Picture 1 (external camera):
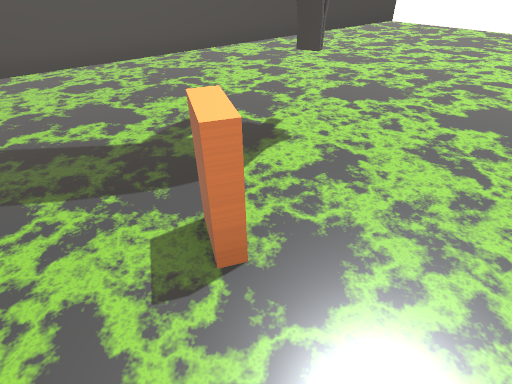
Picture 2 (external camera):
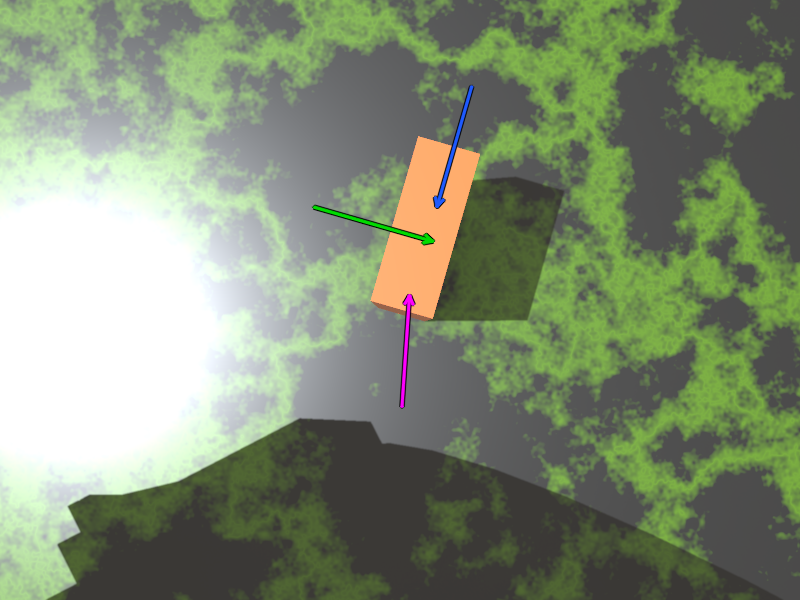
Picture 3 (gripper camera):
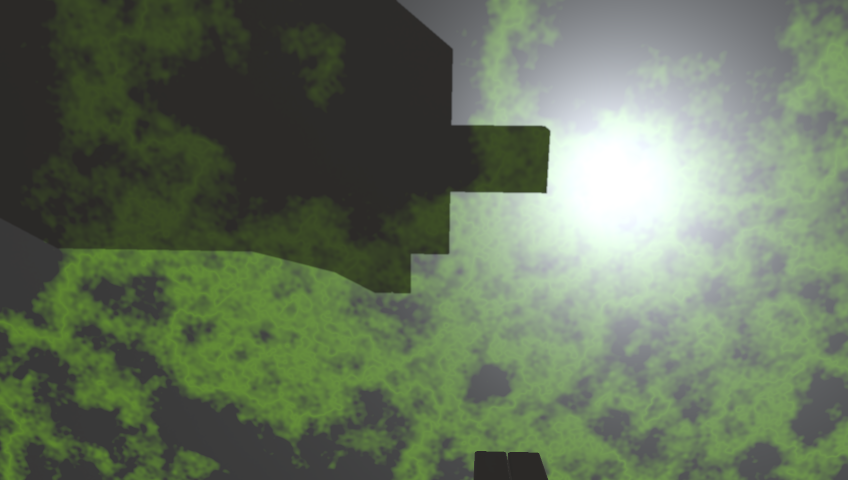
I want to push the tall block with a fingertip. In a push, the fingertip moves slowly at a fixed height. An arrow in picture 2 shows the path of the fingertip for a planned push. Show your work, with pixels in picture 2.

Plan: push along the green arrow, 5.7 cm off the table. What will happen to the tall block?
Center of mass: (421, 241)
Path: (314, 207) to (432, 241)
The push is 5.7 cm up, and the edge of the base is 0.9 cm past the center of mass.
Tipping takes table friction over about 0.2, and most tables have more.
Answer: It starts to tip over.
